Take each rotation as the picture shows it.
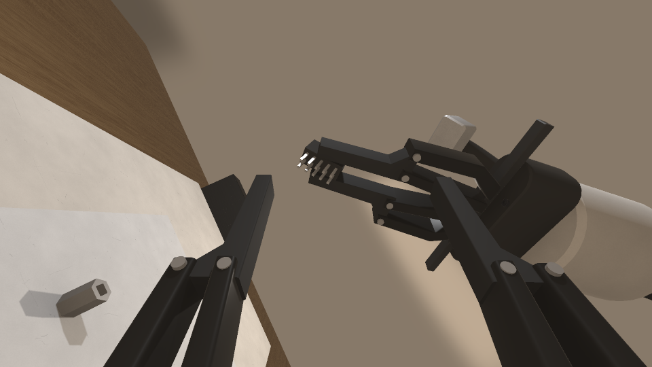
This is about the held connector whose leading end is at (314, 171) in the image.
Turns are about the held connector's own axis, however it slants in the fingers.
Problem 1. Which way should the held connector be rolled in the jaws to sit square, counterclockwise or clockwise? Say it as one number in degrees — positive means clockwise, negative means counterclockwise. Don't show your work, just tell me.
-5
